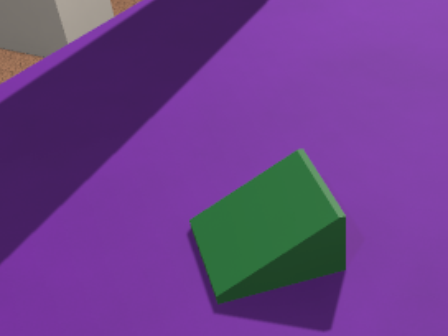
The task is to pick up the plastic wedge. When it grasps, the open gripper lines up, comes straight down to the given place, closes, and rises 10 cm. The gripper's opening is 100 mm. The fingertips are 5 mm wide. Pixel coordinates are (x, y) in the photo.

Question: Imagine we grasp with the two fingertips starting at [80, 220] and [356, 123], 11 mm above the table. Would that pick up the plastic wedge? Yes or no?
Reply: No
